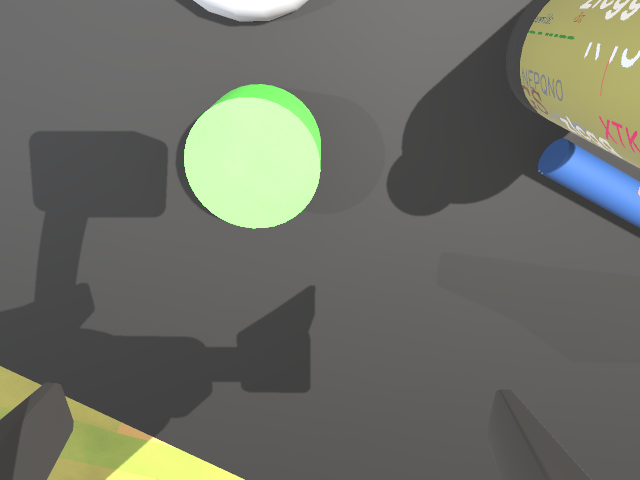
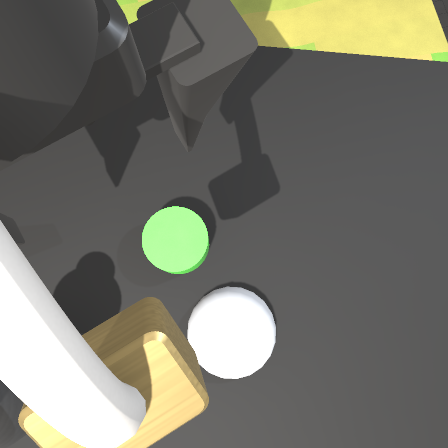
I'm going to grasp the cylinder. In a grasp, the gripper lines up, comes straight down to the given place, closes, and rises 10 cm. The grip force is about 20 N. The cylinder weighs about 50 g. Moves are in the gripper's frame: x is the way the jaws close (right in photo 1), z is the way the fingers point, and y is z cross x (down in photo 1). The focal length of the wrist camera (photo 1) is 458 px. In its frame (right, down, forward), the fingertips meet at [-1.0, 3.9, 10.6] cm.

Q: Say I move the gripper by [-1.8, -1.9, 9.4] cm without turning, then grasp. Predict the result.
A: It's held firmly, and lifts cleanly.

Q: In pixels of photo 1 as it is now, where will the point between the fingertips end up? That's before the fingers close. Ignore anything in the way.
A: [254, 184]

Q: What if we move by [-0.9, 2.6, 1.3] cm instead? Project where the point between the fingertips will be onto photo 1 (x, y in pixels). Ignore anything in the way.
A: [255, 434]

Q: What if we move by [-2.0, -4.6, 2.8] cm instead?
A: [198, 173]
